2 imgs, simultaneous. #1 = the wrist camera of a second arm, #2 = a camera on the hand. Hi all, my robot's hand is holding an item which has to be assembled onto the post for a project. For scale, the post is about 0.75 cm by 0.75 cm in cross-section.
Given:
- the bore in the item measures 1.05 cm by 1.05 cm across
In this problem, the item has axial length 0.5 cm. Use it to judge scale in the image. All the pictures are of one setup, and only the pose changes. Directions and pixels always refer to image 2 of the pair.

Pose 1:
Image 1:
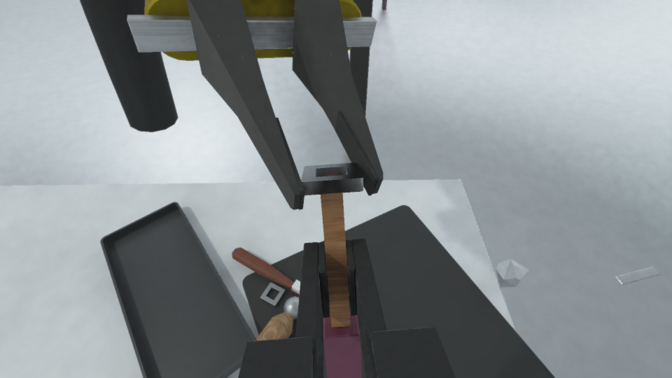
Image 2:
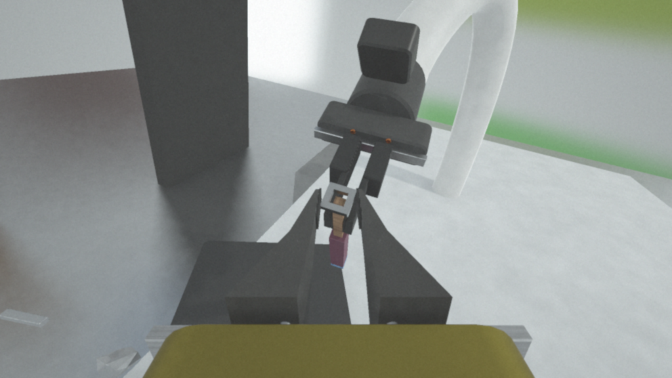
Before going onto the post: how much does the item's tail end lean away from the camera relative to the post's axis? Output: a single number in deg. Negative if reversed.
0
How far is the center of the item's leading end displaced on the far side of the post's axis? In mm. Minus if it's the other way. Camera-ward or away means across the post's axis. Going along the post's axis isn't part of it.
0.1
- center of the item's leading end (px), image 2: [338, 200]
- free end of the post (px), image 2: [339, 201]
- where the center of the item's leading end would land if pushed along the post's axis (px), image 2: [338, 201]
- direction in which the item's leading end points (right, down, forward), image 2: [0.00, 0.51, 0.86]

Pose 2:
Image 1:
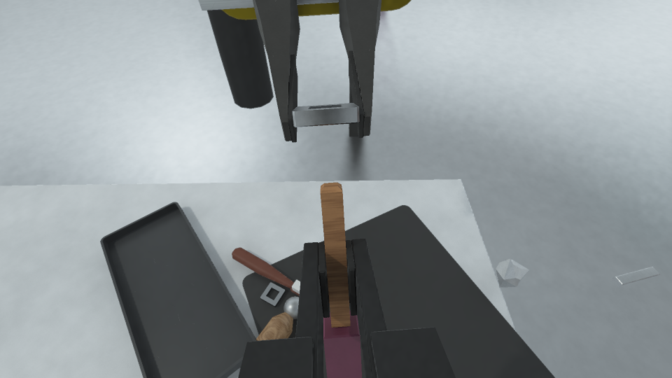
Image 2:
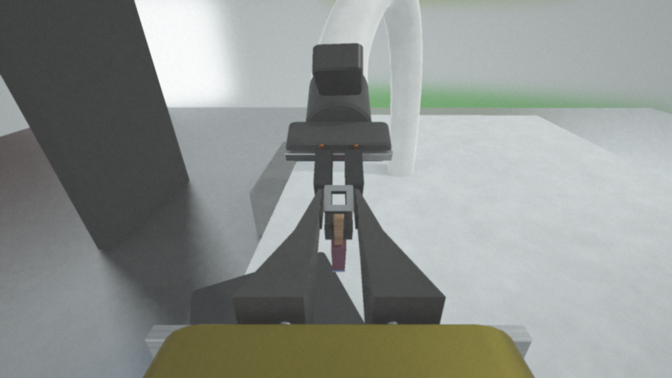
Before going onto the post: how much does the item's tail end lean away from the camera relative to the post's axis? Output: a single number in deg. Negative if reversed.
0
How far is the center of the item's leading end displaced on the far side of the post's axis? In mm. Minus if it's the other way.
0.0
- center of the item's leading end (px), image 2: [338, 200]
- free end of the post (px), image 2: [338, 214]
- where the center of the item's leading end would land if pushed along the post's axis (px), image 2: [338, 214]
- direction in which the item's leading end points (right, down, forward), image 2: [0.00, 0.51, 0.86]

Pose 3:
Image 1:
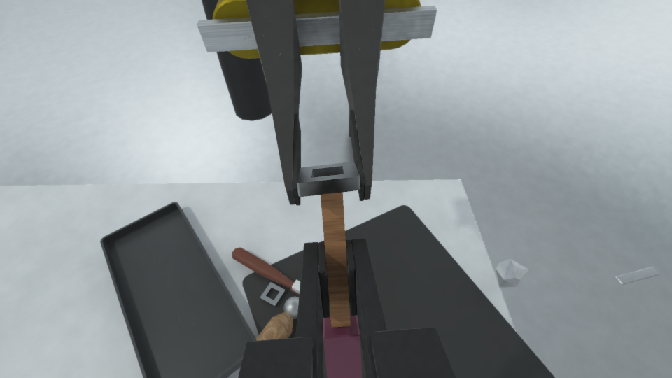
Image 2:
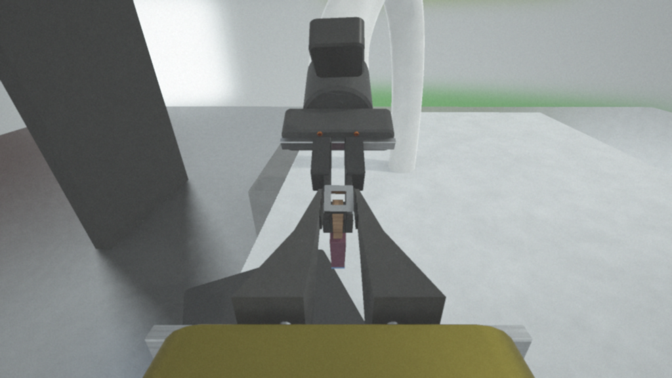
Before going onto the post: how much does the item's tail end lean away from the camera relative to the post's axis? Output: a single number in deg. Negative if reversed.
-1
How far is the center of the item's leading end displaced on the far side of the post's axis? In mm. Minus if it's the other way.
1.6
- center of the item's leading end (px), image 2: [338, 200]
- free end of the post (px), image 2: [337, 203]
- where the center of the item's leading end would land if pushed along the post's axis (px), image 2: [338, 201]
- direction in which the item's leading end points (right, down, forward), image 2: [-0.04, 0.50, 0.87]
